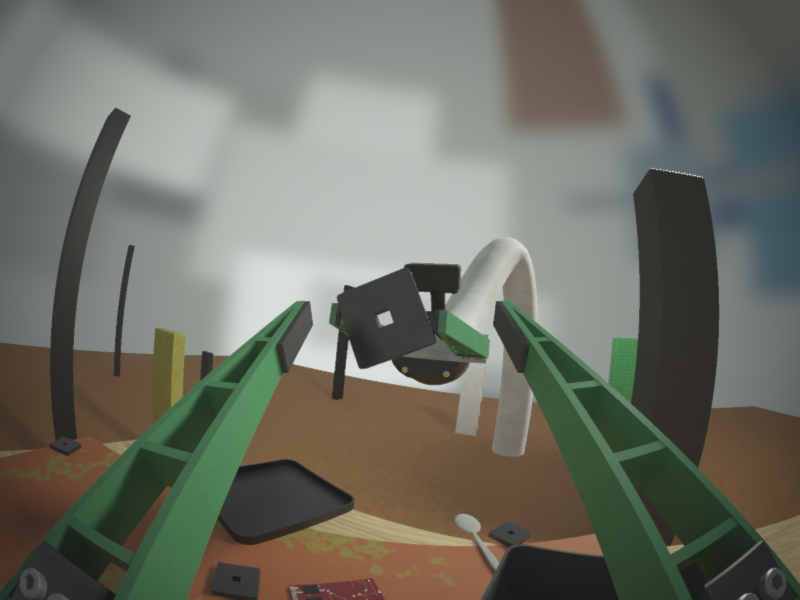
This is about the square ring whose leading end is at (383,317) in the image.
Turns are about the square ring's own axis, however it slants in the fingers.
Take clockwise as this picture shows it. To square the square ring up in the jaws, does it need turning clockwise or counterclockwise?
clockwise

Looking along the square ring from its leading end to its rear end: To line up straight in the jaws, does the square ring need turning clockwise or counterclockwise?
clockwise

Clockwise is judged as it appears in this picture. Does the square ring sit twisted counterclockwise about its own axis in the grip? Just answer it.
yes

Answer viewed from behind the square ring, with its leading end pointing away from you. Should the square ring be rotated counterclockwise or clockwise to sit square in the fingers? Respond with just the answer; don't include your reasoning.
counterclockwise
